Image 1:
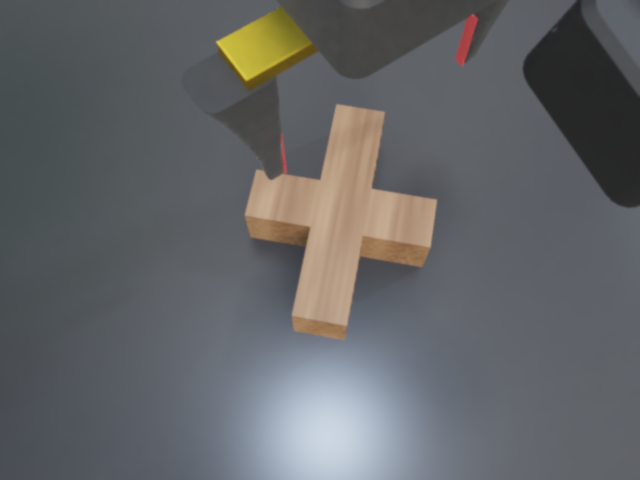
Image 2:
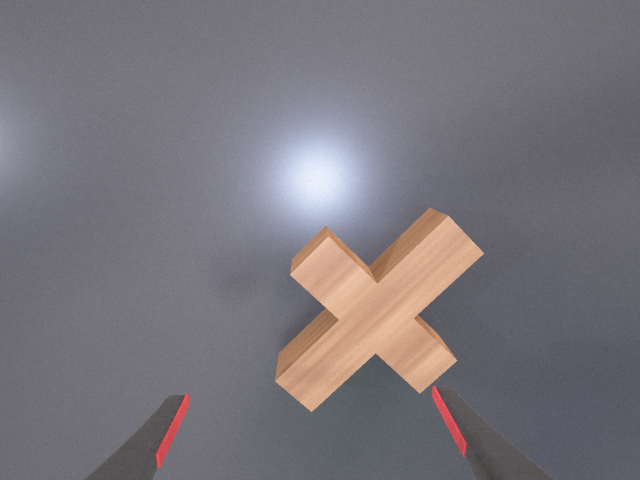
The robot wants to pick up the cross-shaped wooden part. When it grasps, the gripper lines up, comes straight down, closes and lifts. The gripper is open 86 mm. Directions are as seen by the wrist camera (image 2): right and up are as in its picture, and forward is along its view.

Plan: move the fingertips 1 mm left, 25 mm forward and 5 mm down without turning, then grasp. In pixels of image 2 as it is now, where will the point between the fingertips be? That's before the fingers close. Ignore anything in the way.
[309, 382]

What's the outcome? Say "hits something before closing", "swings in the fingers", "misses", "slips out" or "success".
misses

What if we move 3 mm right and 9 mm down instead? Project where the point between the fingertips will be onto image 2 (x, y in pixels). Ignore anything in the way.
[319, 419]

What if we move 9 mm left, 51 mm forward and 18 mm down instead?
[295, 390]

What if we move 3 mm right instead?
[321, 395]

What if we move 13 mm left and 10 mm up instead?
[275, 366]

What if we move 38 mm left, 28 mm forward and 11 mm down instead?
[224, 395]
